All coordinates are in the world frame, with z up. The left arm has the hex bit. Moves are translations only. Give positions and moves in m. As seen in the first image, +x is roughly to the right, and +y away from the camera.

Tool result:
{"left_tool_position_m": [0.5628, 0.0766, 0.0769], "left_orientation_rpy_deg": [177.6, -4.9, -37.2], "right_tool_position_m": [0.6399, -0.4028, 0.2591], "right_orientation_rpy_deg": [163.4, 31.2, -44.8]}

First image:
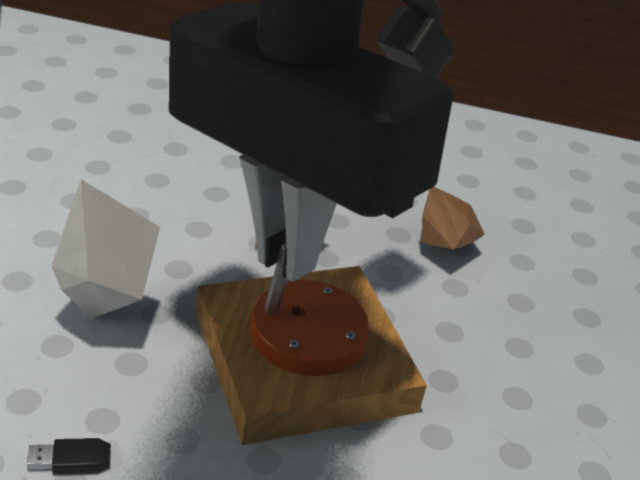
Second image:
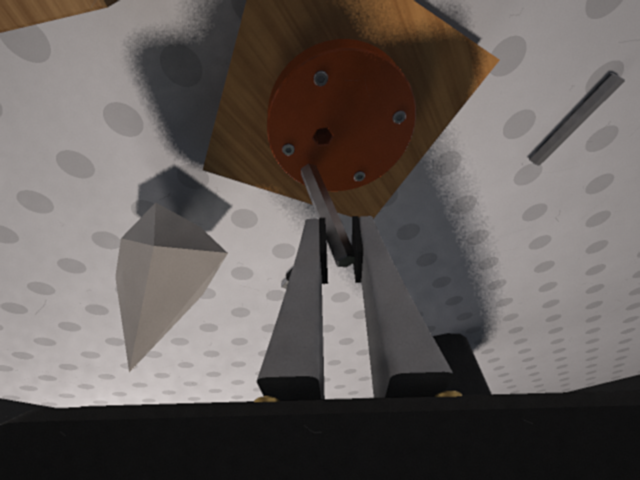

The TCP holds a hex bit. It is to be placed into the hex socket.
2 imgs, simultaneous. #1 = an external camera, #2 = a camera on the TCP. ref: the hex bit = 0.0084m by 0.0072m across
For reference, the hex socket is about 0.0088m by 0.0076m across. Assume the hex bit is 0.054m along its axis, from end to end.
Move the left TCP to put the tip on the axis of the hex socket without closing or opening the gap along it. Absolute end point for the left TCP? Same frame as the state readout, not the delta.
[0.5774, 0.0832, 0.0769]
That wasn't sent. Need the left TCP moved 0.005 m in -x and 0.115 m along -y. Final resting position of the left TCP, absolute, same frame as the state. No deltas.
[0.5578, -0.0384, 0.0769]
